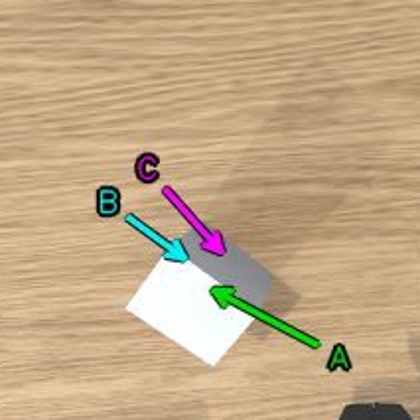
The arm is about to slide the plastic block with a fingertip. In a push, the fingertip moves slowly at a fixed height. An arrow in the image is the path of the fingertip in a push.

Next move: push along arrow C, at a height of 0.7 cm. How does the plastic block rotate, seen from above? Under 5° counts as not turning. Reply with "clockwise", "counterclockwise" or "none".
clockwise
